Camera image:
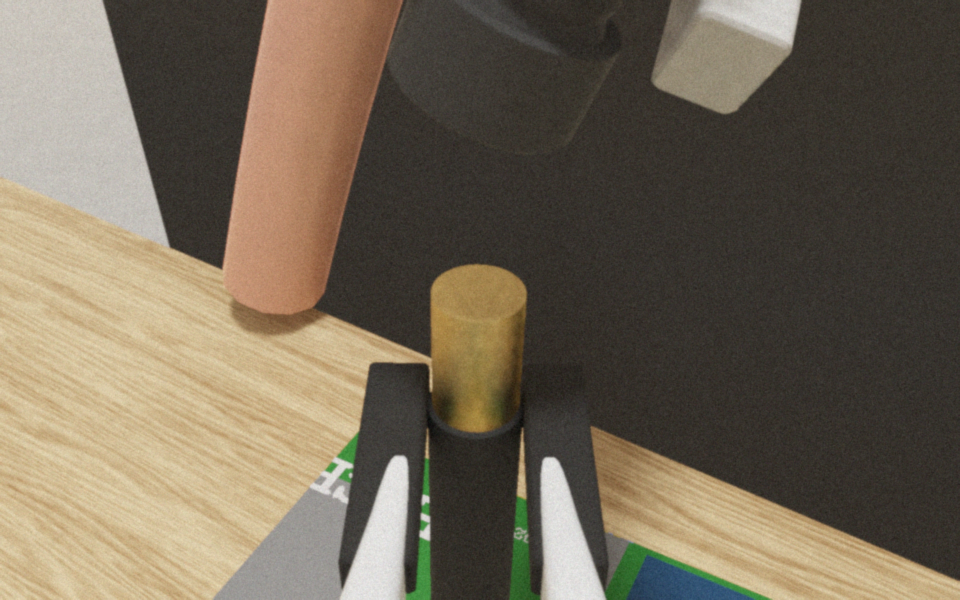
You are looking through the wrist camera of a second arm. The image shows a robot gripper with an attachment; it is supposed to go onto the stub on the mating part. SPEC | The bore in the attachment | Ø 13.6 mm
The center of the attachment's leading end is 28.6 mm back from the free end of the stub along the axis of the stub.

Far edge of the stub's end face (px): (479, 264)

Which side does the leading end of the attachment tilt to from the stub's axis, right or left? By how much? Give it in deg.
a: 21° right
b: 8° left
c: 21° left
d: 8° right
c

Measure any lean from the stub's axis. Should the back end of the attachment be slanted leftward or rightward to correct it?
It should be slanted leftward.
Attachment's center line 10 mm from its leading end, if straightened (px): (484, 11)
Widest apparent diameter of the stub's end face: 96 px
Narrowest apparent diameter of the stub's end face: 58 px

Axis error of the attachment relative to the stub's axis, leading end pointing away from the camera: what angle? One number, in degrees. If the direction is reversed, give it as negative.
3
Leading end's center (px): (482, 92)

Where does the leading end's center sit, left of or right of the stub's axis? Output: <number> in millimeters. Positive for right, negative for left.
-0.3

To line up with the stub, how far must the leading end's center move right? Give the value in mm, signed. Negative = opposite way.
0.3
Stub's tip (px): (478, 292)

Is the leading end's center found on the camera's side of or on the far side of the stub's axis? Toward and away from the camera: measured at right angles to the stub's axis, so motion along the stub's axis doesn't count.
Far side
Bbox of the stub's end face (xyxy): [431, 264, 526, 322]
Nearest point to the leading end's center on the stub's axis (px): (484, 101)
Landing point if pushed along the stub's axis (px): (477, 282)
